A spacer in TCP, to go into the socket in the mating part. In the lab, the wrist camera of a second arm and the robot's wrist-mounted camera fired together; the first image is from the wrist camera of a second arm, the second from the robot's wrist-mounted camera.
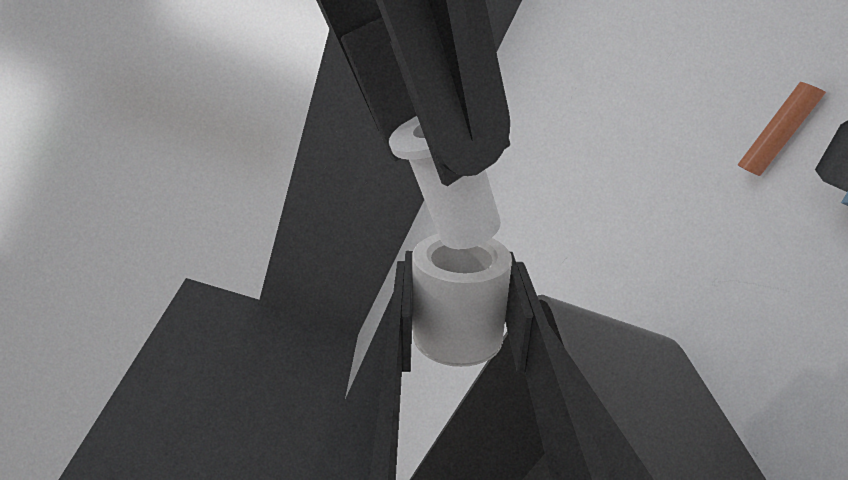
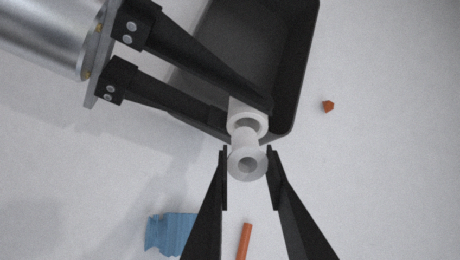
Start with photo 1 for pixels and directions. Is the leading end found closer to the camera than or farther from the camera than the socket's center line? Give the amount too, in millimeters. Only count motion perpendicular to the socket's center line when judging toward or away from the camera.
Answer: 1 mm closer
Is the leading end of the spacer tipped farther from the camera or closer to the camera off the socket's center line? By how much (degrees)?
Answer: 9 degrees farther
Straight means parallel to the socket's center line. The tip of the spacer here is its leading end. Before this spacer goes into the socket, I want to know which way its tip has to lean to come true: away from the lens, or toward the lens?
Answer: Toward the lens
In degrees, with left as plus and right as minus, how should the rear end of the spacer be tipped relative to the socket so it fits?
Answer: -18°
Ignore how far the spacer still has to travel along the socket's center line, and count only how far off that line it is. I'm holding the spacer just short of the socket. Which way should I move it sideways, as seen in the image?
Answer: Left.
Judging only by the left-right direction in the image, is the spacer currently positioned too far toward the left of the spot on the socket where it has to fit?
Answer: No
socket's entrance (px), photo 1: (461, 253)
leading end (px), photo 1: (469, 228)
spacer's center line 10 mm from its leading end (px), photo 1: (459, 199)
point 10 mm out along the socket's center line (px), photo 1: (463, 222)
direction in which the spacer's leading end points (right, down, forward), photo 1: [0.32, 0.77, 0.55]
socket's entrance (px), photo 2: (247, 127)
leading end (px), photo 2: (244, 138)
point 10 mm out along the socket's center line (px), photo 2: (246, 138)
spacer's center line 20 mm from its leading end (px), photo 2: (246, 154)
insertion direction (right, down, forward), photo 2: [0.07, -0.72, 0.69]
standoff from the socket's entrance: 9 mm
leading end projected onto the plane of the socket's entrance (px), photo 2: (244, 128)
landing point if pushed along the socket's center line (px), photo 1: (468, 255)
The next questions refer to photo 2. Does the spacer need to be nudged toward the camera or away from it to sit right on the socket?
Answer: Toward it
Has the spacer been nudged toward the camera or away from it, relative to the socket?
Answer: Away from it
